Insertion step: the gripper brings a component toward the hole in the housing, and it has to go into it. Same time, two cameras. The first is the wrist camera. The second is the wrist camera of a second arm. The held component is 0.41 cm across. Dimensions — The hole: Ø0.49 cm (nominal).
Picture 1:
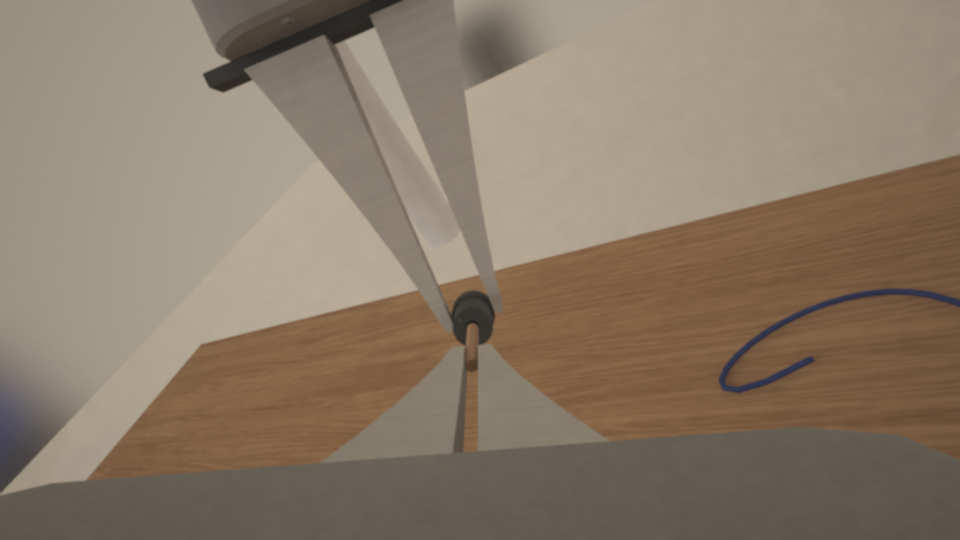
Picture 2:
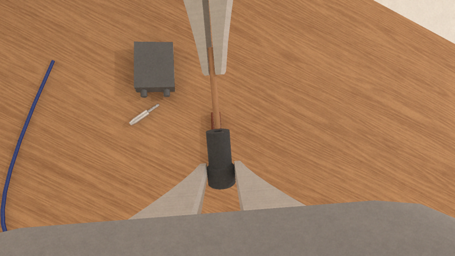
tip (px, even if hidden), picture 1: (472, 328)
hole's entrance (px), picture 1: (472, 327)
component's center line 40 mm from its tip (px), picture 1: (471, 356)
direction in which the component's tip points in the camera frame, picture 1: [-0.01, -0.10, 0.99]
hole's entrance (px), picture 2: (217, 130)
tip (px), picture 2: (217, 128)
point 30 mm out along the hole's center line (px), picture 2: (213, 82)
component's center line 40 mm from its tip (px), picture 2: (212, 63)
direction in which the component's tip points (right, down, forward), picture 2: [0.07, 0.98, 0.19]
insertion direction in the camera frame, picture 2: [0.07, 0.98, 0.19]
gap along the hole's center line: 1.4 mm
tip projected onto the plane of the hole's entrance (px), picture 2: (217, 130)
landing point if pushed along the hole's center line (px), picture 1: (472, 327)
